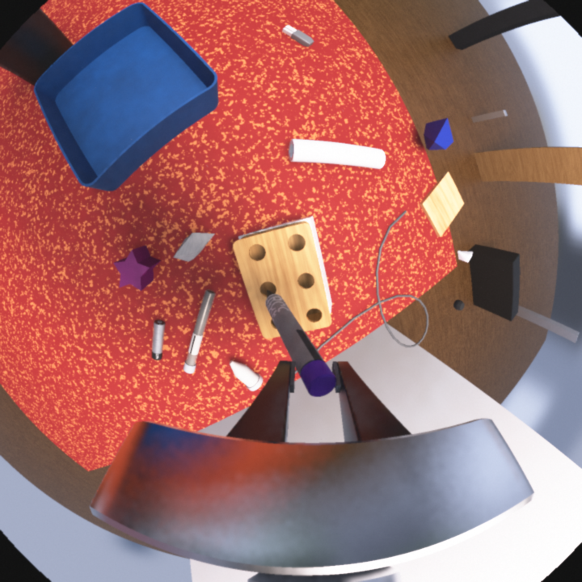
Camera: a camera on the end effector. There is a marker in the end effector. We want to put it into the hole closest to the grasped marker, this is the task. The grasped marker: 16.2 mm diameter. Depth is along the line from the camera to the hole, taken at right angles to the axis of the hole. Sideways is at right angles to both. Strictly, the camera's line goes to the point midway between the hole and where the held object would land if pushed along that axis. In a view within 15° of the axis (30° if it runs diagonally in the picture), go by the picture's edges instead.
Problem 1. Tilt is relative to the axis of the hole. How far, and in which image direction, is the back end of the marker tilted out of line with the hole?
18° to the right
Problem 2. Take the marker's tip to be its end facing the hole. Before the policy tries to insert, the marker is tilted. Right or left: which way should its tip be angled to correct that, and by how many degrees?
Right, 18 degrees
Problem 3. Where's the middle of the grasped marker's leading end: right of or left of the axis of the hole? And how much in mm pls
left, 0.3 mm
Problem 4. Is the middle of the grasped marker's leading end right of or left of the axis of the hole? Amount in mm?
left, 0.3 mm
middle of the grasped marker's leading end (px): (267, 290)
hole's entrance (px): (268, 289)
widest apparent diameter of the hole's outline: 17 px
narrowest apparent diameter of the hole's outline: 15 px
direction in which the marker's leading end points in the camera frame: [-0.31, -0.35, 0.88]
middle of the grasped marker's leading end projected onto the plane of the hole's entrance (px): (267, 290)
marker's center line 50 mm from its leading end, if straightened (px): (259, 312)
